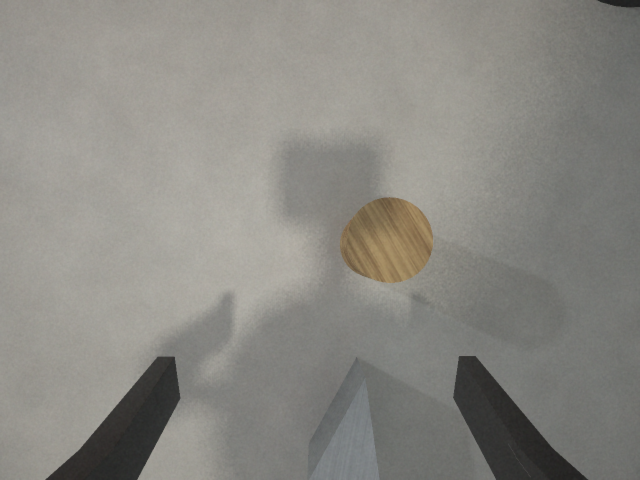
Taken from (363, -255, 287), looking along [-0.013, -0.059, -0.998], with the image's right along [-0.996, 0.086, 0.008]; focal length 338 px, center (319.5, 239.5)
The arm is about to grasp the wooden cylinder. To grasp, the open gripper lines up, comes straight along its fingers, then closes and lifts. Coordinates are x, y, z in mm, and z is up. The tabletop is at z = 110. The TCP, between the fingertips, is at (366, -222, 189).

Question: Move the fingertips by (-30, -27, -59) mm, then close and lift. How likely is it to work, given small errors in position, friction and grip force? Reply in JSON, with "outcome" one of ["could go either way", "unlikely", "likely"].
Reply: {"outcome": "could go either way"}

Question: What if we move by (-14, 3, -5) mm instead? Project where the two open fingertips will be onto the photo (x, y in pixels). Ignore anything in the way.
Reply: (232, 377) and (495, 376)

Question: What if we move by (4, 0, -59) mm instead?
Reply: (221, 334) and (393, 334)

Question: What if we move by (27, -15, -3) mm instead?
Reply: (87, 332) and (356, 331)

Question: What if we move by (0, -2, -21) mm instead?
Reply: (202, 350) and (430, 350)

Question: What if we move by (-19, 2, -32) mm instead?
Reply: (264, 348) and (472, 348)

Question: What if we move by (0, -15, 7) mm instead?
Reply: (163, 330) and (460, 329)

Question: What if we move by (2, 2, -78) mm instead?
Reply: (236, 329) and (390, 329)

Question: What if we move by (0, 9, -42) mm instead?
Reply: (221, 365) and (416, 364)
